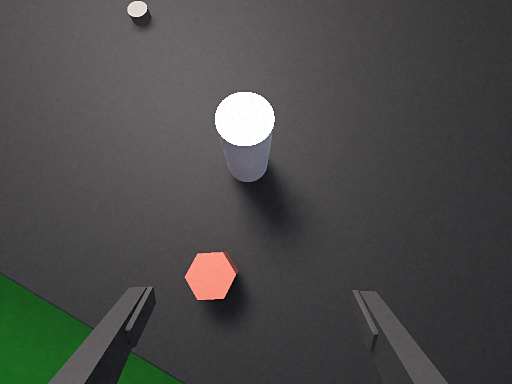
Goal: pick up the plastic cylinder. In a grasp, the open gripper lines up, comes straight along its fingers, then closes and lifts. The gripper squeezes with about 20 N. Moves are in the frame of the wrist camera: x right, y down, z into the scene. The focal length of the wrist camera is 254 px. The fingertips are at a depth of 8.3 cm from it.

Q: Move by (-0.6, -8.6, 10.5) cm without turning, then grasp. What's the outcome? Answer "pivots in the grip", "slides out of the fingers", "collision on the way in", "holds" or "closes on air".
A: holds

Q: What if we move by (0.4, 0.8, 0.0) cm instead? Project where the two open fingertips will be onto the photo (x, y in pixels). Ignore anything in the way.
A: (168, 318) and (363, 321)

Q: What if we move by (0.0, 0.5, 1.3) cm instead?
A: (169, 293) and (337, 296)

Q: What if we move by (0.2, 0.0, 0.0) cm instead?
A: (160, 294) and (354, 297)

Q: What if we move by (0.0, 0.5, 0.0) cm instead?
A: (155, 310) and (350, 313)

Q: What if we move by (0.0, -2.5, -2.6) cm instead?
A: (109, 232) and (392, 237)

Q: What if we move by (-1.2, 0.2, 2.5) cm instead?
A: (149, 275) and (299, 278)

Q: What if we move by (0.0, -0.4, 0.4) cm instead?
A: (159, 277) and (345, 280)
